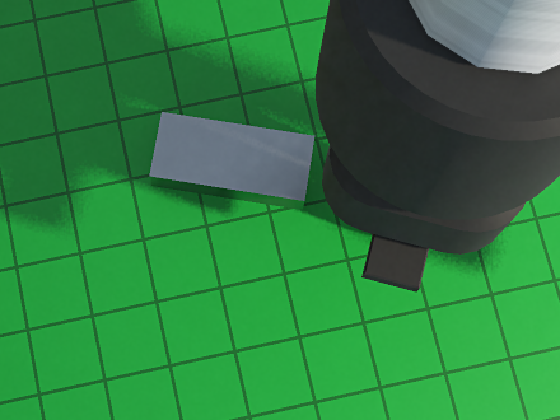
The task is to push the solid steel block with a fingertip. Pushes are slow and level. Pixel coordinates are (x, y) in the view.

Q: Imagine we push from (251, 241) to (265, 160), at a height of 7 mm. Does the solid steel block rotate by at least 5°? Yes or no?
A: Yes
